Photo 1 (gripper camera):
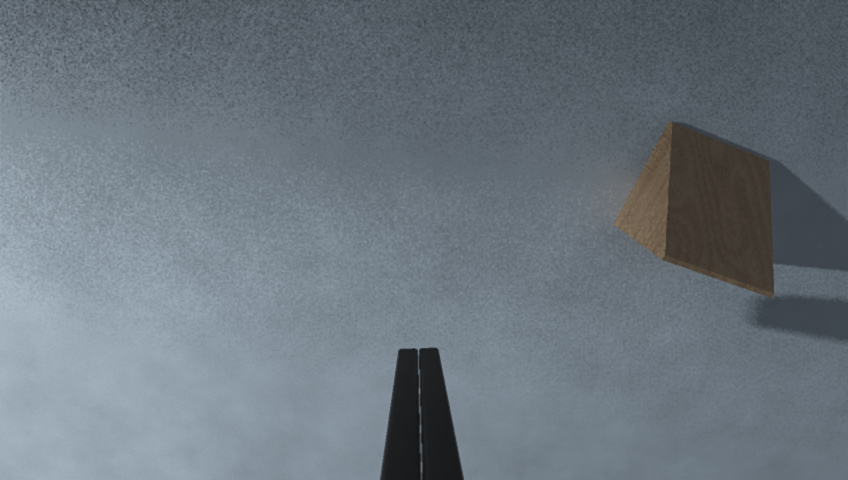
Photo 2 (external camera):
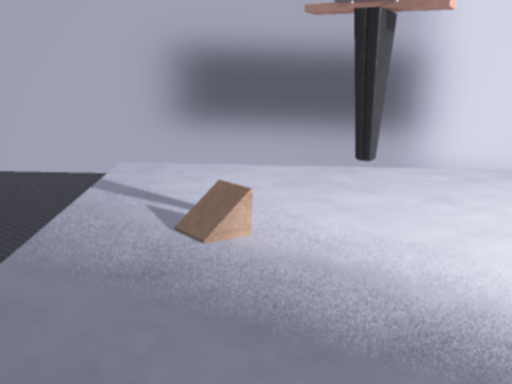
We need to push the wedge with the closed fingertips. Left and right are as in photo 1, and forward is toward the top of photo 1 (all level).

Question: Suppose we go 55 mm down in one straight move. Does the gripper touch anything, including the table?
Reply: No
